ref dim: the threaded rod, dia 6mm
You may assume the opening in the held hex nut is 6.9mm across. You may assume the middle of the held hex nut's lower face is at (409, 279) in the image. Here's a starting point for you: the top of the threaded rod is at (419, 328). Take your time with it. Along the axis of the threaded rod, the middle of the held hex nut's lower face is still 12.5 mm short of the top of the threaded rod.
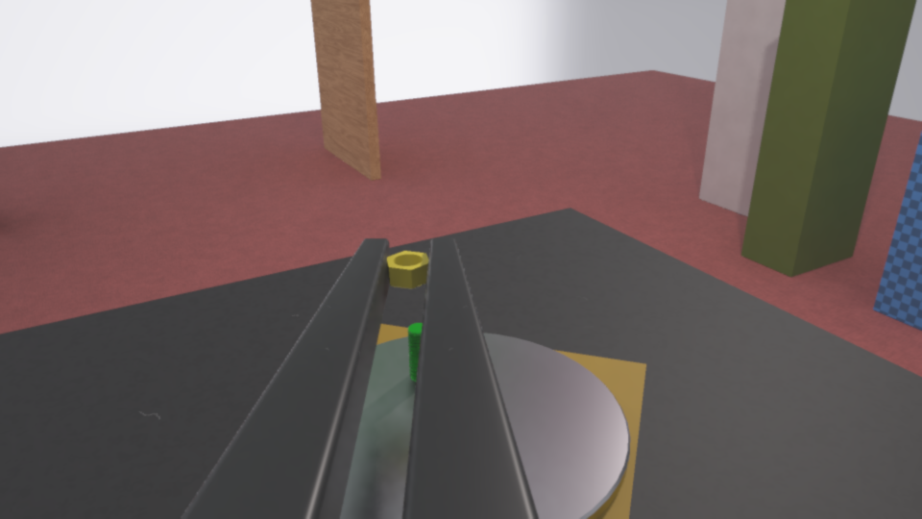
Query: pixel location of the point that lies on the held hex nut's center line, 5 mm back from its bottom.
(407, 260)

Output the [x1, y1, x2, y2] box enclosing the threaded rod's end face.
[407, 322, 431, 334]

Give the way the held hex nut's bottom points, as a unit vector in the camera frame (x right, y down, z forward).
[0.02, 0.91, 0.41]

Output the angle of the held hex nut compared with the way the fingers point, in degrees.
90.0

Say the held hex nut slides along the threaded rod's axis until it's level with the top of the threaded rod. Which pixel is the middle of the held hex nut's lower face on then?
(411, 325)

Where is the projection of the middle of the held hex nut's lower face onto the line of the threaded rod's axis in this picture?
(417, 282)

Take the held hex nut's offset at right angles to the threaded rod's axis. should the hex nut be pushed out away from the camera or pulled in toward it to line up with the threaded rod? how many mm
pulled in toward the camera, 1.7 mm
